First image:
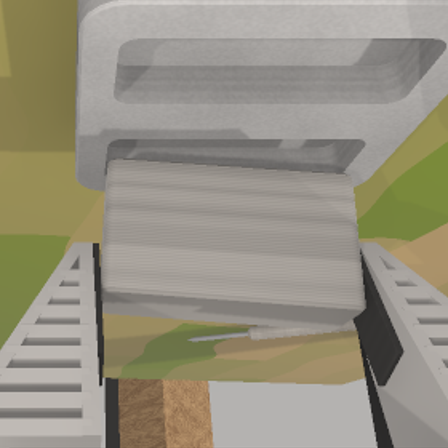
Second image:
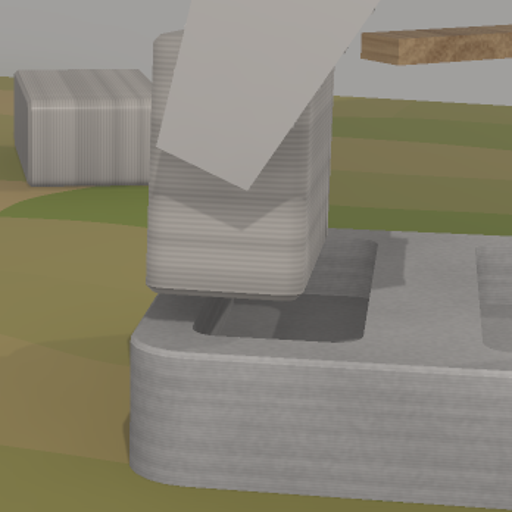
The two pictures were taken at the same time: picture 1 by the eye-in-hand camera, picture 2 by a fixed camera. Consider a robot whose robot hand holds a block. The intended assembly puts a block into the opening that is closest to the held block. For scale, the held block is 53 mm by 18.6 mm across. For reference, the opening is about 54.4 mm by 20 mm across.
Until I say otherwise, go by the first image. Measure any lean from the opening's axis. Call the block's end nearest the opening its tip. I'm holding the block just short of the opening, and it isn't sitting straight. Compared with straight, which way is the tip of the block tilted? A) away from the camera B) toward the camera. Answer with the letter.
A
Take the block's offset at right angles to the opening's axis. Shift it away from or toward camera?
Toward
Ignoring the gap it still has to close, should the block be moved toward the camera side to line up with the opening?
Yes
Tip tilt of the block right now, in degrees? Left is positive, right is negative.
-4°
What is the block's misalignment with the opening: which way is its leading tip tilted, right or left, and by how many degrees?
Right, 4 degrees
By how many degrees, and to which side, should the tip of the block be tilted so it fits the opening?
4° to the left
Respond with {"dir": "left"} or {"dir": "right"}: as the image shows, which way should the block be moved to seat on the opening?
{"dir": "right"}
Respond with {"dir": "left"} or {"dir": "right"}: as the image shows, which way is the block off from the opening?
{"dir": "left"}
